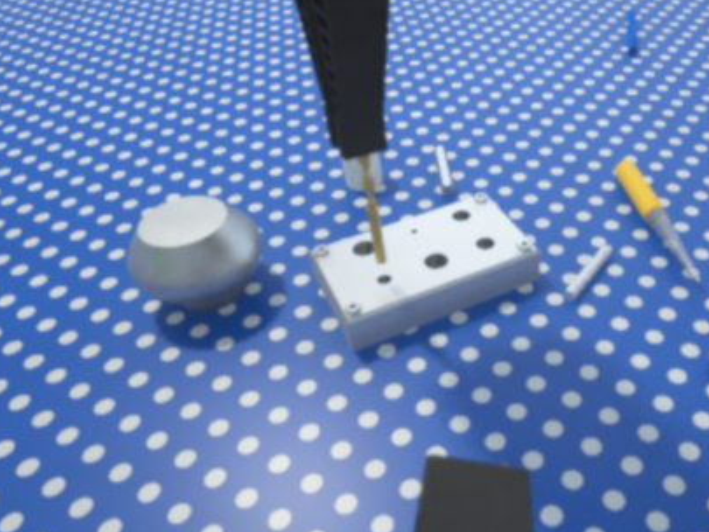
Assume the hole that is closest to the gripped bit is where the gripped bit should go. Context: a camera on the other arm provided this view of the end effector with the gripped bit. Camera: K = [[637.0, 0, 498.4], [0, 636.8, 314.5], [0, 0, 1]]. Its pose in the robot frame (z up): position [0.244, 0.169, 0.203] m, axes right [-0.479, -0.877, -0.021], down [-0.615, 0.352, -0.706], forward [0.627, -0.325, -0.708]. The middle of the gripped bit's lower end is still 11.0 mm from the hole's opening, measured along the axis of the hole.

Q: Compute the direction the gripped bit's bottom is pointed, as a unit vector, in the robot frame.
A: [0.10, -0.01, -0.99]
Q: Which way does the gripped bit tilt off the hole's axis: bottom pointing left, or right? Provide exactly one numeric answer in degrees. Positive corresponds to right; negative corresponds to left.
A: -1
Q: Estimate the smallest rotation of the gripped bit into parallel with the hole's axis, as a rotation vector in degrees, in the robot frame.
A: [1, 6, 0]
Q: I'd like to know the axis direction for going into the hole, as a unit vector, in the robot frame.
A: [0.00, 0.00, -1.00]
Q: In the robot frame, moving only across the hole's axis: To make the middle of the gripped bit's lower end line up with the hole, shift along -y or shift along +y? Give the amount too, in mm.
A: 0 mm
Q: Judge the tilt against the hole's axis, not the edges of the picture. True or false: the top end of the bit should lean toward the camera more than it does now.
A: False
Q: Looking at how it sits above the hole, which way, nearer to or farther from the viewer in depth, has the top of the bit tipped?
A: Toward the viewer
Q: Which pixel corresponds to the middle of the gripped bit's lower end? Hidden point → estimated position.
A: (381, 261)
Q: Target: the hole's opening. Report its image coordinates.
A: (384, 279)
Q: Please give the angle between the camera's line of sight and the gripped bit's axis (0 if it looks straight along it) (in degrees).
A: 45
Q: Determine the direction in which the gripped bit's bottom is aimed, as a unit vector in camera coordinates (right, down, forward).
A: [-0.02, 0.64, 0.77]
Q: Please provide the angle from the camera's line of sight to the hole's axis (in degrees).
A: 49
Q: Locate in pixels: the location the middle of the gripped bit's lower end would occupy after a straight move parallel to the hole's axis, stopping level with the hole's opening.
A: (385, 280)
